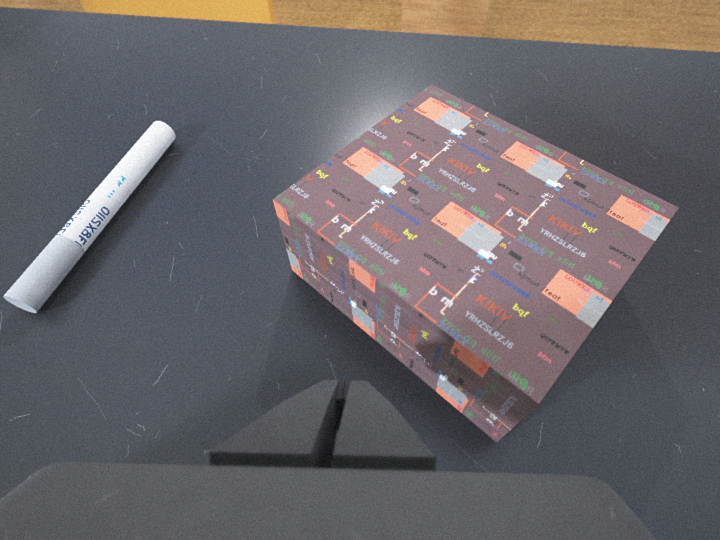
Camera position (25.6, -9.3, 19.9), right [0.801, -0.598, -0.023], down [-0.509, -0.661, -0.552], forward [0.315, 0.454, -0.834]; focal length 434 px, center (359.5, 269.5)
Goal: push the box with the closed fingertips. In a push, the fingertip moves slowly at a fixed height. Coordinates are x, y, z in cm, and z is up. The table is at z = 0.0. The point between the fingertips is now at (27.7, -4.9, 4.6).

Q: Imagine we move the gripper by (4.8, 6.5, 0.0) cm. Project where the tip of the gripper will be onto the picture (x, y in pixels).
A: (347, 220)

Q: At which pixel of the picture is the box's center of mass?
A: (460, 242)

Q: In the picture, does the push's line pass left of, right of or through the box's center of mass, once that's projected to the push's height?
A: Left of it

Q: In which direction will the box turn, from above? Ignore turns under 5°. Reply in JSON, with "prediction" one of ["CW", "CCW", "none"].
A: {"prediction": "CW"}

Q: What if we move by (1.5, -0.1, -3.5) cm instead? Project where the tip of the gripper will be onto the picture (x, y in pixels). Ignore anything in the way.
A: (379, 401)

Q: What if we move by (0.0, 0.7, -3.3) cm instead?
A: (338, 406)

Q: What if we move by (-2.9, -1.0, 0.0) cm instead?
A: (290, 476)

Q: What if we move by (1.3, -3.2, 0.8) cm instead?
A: (436, 444)

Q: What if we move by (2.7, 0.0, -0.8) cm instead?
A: (402, 361)

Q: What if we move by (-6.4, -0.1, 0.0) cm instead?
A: (178, 523)
